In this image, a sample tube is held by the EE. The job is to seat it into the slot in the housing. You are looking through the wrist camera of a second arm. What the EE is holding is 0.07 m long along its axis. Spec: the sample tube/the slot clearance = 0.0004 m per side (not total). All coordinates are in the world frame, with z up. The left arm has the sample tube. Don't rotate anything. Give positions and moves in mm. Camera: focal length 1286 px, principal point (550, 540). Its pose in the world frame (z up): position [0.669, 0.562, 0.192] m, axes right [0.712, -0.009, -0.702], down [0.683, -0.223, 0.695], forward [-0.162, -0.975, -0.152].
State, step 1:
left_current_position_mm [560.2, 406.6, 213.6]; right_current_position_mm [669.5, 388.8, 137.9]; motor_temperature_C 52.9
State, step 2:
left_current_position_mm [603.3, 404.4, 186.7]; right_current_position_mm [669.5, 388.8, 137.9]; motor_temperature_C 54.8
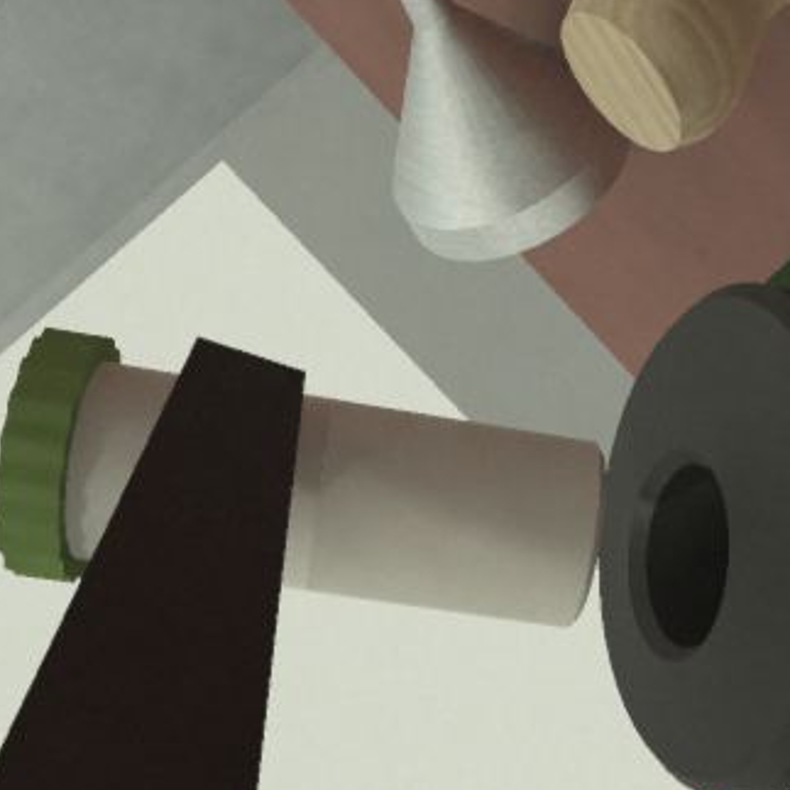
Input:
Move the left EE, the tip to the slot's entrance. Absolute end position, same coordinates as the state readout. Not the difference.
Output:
[612.4, 395.2, 178.4]
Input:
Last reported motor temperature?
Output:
54.8 C
